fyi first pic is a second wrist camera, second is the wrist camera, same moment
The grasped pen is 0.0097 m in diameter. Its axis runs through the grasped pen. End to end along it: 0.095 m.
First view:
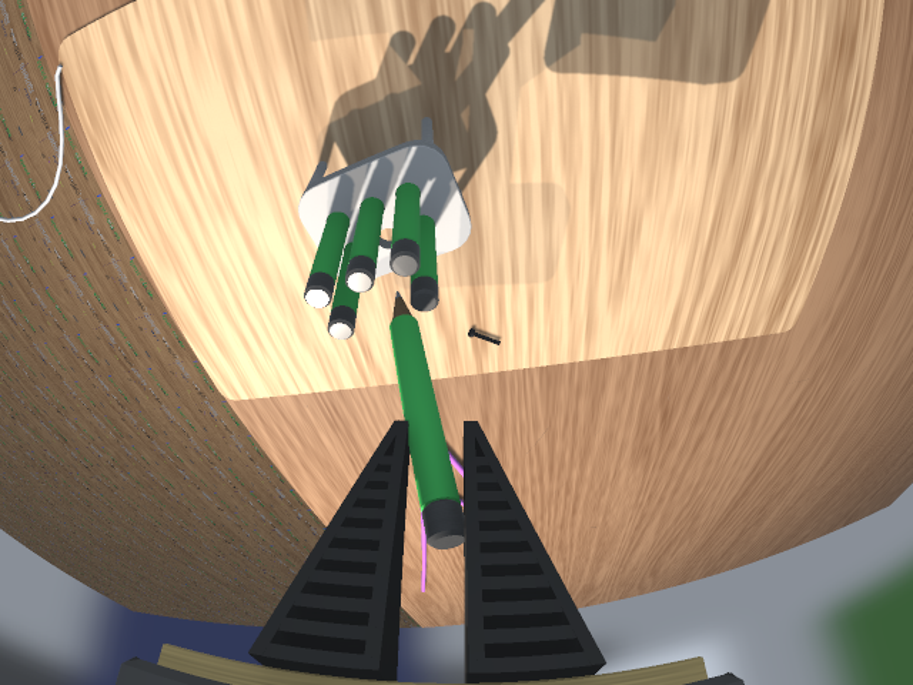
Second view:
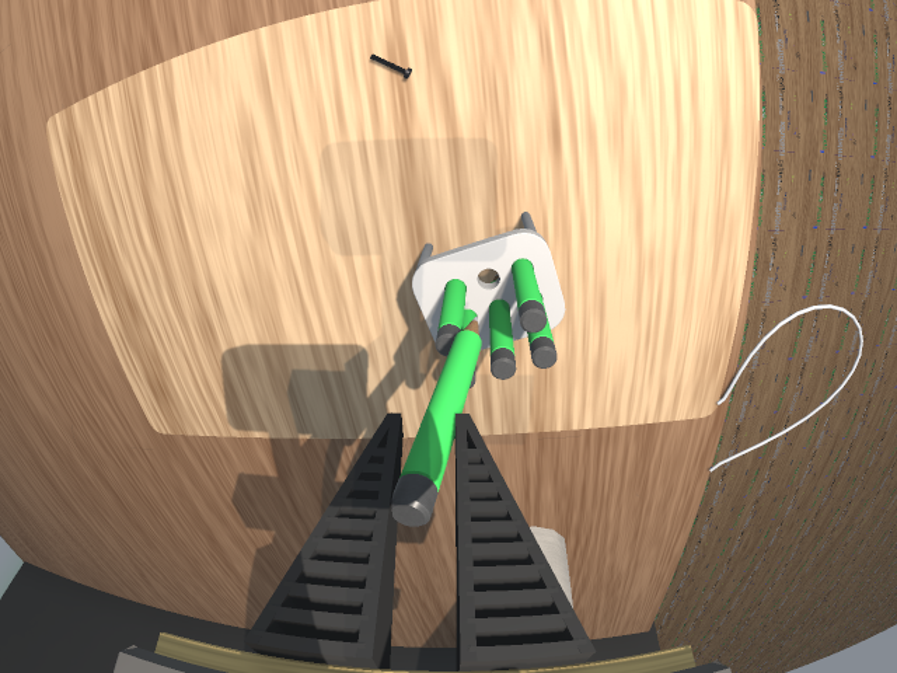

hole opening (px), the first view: (388, 238)
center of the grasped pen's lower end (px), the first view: (397, 292)
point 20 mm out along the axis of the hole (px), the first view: (385, 264)
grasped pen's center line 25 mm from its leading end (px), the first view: (406, 338)
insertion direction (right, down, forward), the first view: [-0.06, -0.68, 0.73]
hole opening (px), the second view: (488, 279)
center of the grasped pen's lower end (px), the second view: (476, 317)
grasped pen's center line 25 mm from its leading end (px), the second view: (464, 351)
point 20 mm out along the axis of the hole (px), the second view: (489, 297)
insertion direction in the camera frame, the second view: [0.06, -0.49, 0.87]
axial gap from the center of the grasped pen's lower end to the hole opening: 38.6 mm
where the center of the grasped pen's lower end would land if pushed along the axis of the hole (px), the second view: (477, 279)
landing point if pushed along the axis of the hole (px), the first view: (400, 237)
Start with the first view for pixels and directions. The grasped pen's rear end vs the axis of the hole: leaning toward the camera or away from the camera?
toward
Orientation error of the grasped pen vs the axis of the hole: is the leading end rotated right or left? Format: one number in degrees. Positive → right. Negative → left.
-7.9
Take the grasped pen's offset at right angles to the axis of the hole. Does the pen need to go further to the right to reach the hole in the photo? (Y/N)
N
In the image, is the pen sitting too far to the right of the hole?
Yes
